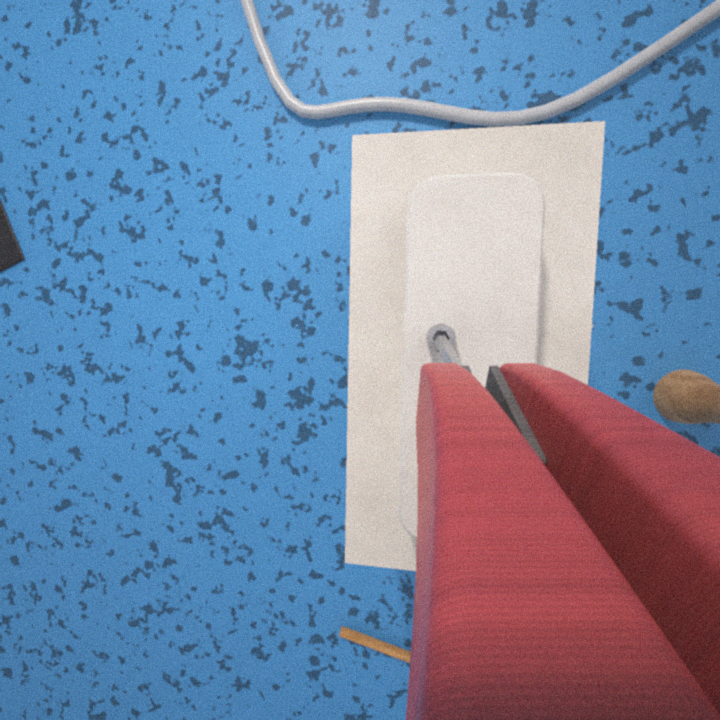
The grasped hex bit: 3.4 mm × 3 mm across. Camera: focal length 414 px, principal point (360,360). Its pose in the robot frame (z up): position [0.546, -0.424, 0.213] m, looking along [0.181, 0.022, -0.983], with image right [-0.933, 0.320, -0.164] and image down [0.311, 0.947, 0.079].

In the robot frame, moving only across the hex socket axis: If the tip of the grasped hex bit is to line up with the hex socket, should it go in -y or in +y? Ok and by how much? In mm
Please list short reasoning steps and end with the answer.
Move right ≈ 0.0 mm, along [-0.95, 0.32, 0.00]
Move down in the image ≈ -0.7 mm, along [0.32, 0.95, 0.00]
y: 0.0 × 0.32 + -0.7 × 0.95 = -0.7 mm
Final answer: -y, 0.7 mm
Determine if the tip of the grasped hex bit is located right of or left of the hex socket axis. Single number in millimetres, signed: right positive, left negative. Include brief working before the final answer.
Tip at (441,341), hex socket at (440,338)
Gap along the axis ≈ 1.6 mm
Pushed straight in, it lands at (441,341)
Its miss has a component of 0.1 px right
Scale that way ≈ 4.17 px/mm
Offset = 0.1 / 4.17 = 0.0 mm
Final answer: 0.0
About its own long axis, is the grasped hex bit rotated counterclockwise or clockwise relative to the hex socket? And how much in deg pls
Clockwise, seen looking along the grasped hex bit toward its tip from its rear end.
0°
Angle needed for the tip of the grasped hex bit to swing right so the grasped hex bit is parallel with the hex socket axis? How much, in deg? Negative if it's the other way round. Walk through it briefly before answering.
Tip at (441,341)
10 mm back along its center line: (449,356)
If it were straight, that would be at (442,342)
The difference has a component of 7.3 px right
At about 4.69 px/mm, that's 7.3 / 4.69 = 1.6 mm
Its rear end leans asin(1.6 / 10) = 9° that way, so its tip points left
Final answer: 9
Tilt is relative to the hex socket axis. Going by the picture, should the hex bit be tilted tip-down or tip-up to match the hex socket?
tip-down
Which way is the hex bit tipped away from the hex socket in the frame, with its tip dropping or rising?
rising
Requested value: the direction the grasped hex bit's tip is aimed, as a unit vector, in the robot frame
[0.05, -0.34, -0.94]
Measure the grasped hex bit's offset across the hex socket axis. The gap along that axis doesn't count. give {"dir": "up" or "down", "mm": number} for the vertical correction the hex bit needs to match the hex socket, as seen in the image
{"dir": "up", "mm": 0.7}
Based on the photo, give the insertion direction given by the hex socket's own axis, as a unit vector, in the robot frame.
[0.00, 0.00, -1.00]
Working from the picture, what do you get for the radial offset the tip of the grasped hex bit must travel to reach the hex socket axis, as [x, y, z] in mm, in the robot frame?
[-0.2, -0.7, 0.0]
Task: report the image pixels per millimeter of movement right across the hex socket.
4.2
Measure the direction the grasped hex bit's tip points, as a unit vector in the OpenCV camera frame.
[0.00, -0.38, 0.93]
